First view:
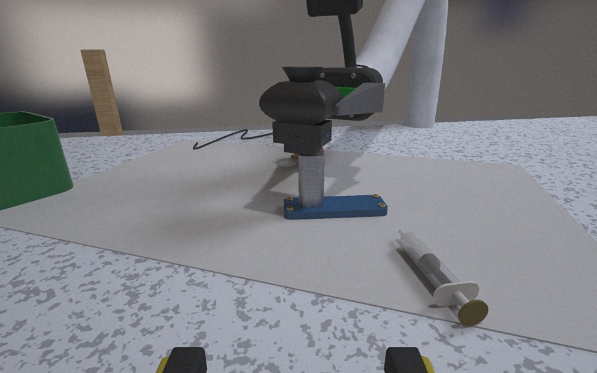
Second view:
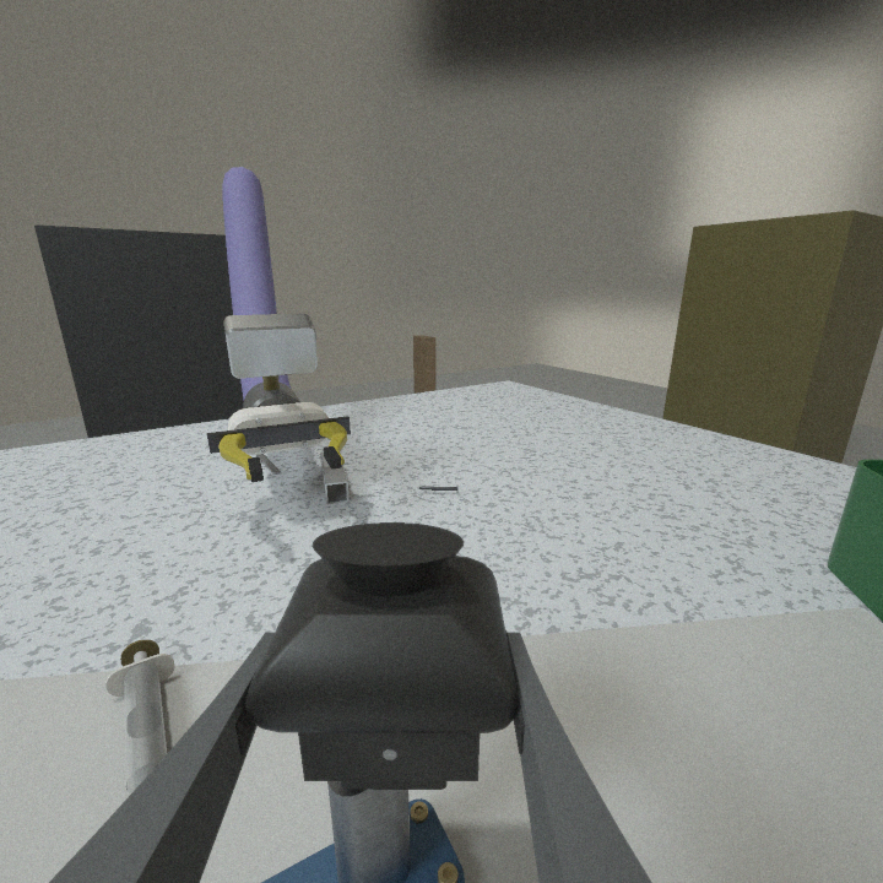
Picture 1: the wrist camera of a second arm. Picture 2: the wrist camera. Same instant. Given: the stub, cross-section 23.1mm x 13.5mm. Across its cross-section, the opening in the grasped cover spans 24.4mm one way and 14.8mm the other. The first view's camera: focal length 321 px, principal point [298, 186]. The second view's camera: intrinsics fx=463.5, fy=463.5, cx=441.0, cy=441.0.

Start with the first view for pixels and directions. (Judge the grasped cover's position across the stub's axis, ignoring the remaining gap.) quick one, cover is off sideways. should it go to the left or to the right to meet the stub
to the right
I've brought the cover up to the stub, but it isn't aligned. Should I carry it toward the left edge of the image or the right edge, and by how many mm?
The right edge, 7.8 mm
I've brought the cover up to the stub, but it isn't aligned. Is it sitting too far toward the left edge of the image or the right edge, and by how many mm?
The left edge, 7.8 mm
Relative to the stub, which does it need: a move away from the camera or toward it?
toward
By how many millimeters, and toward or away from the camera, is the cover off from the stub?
2.6 mm away from the camera.
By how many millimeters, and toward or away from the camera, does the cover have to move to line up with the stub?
2.6 mm toward the camera.
